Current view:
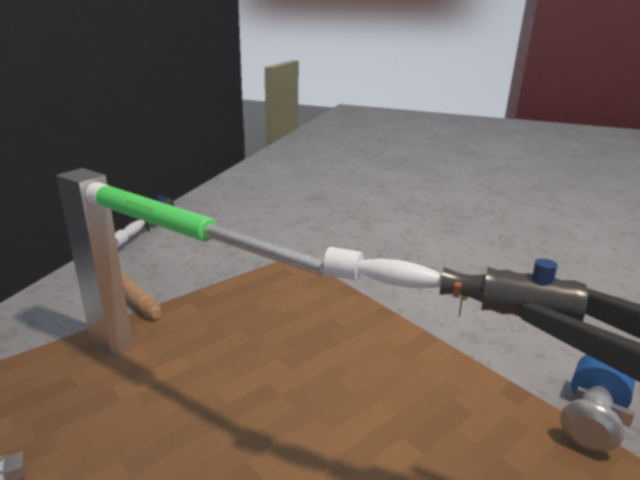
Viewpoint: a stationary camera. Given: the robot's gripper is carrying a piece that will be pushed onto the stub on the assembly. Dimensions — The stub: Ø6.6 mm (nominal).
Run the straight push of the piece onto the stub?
No. Swing the piece's back end 8° down in the image and 10° closer to the camera, pivoting on its leading end. Shift the piece 3.5 mm down in the image and 3.3 mm farther from the camera. Then push it straight on.
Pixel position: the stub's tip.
(324, 269)
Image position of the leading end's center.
(327, 260)
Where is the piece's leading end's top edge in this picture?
(330, 247)
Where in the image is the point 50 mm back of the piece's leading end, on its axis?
(455, 283)
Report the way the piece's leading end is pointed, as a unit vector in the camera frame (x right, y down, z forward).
[-0.94, -0.15, 0.32]
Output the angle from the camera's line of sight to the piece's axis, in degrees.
73°
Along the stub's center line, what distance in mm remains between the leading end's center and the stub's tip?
1.7 mm
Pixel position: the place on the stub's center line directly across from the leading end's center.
(328, 270)
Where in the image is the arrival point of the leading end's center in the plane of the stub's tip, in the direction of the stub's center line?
(323, 259)
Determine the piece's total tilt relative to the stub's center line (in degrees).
12°
